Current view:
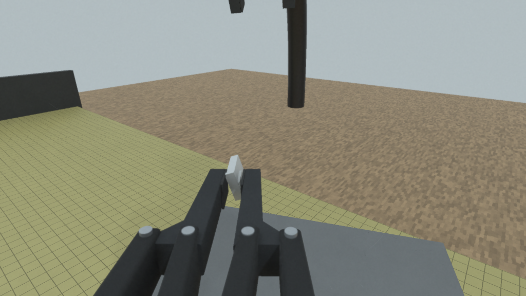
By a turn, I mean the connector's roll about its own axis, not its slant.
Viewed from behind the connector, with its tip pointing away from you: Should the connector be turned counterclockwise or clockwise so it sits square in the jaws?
Clockwise

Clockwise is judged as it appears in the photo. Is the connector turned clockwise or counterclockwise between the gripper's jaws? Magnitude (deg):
17° counterclockwise
